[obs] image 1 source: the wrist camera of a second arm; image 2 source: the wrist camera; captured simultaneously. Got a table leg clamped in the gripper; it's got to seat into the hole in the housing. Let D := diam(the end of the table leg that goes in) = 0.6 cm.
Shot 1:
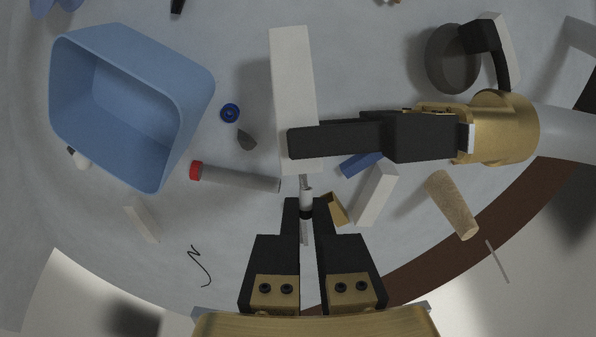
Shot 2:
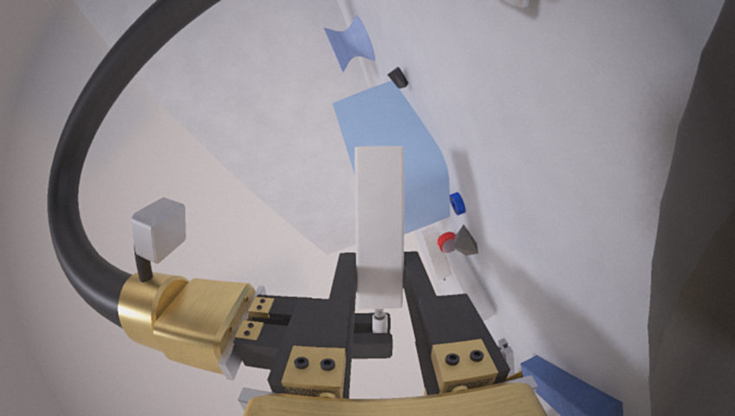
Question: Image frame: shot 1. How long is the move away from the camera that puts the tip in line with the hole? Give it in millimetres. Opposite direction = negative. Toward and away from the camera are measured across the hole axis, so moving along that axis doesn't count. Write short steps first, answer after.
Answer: Shot 1: tip at (303, 187), hole at (306, 188)
Shot 2: tip at (379, 314), hole at (380, 316)
Let g be the gap along the axis, d the offset away from shot 1's camera, and s the offset to the right in shot 1
s ≈ -1.5 mm
In shot 1 it looks 0.1 mm out along the axis: 0.93 g + 0.37 d = 0.1
In shot 2 it looks -0.6 mm across the axis (right is positive): 1.0 d + 0.01 s = -0.6
Solving: g = 0.3 mm, d = -0.6 mm
So: 0.6

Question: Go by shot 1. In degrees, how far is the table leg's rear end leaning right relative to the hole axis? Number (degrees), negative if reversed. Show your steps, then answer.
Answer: Tip at (303, 187)
50 mm back along its center line: (296, 117)
If it were straight, that would be at (304, 117)
The difference has a component of 7.6 px left
At about 1.51 px/mm, that's 7.6 / 1.51 = 5.0 mm
Its rear end leans asin(5.0 / 50) = 6° that way, so its tip points right
So: -6

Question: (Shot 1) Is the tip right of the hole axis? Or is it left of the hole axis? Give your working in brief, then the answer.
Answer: Tip at (303, 187), hole at (306, 188)
Gap along the axis ≈ 0.4 mm
Pushed straight in, it lands at (303, 188)
Its miss has a component of 2.1 px left
Scale that way ≈ 1.39 px/mm
Offset = 2.1 / 1.39 = 1.5 mm
So: Left
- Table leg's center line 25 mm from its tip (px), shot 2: (379, 283)
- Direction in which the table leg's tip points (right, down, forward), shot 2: [0.02, 0.97, 0.25]
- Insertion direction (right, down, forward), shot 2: [0.02, 0.94, 0.35]
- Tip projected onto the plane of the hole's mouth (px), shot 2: (379, 315)
